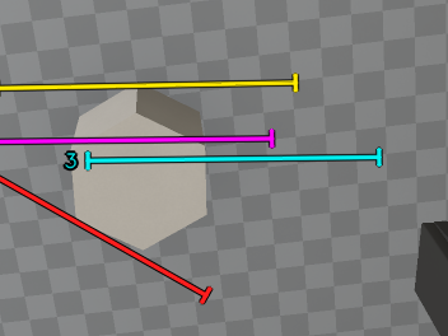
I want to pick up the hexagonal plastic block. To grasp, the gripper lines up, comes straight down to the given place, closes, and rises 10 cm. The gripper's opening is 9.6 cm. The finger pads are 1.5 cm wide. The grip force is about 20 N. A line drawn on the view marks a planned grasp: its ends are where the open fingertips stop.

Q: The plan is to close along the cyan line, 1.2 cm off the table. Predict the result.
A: A finger hits the hexagonal plastic block on the way in.
